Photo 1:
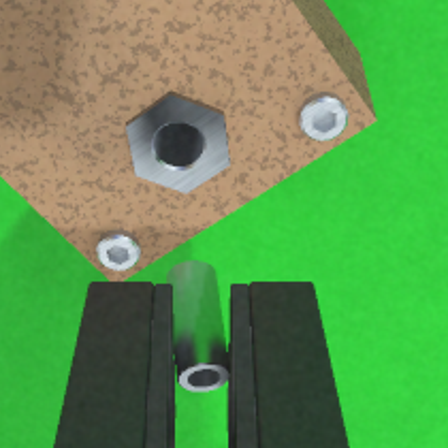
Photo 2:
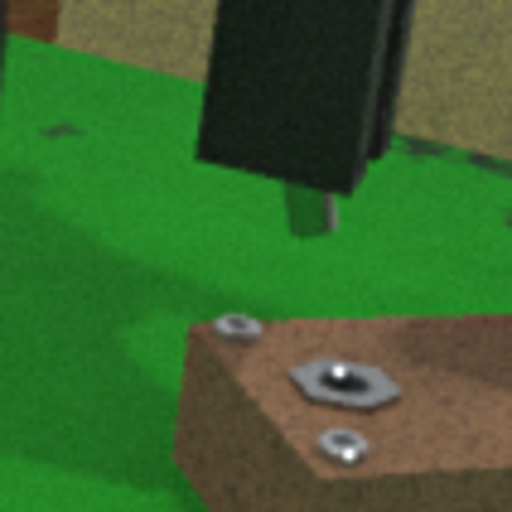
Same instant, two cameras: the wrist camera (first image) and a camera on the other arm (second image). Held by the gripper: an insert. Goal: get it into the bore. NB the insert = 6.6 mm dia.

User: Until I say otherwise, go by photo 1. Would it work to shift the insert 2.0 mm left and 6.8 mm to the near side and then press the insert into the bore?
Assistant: No. Swing the insert's tail end 6 deg left and 14 deg to the near side, pivoting on its tip. Then make that move, and push it straight in.

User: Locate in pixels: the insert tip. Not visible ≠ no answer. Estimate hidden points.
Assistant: (191, 276)

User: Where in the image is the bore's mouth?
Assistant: (178, 146)

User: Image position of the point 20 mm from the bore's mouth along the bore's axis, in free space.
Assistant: (176, 227)

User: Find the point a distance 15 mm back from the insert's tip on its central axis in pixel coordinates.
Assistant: (203, 372)

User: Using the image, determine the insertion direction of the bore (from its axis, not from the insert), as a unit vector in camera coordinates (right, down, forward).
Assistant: [0.00, -0.69, 0.72]

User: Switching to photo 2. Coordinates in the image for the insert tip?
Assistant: (313, 228)

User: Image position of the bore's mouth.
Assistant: (345, 381)

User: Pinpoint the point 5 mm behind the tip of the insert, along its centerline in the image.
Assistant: (308, 194)

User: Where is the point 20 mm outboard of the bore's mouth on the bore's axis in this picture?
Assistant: (363, 244)

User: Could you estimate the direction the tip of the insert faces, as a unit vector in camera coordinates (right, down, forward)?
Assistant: [0.16, 0.97, 0.18]

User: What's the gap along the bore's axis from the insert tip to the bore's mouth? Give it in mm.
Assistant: 21.3 mm

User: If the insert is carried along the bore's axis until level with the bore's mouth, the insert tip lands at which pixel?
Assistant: (294, 375)

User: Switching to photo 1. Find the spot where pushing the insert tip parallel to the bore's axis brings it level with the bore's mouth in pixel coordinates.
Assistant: (192, 187)

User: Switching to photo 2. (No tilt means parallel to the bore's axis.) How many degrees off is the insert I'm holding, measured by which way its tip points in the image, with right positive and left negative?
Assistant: 15°

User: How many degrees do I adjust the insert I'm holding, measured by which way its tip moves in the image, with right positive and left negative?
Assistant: -15°

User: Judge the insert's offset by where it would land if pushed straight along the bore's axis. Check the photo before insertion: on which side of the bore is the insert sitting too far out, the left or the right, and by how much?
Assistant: The left, 7.1 mm
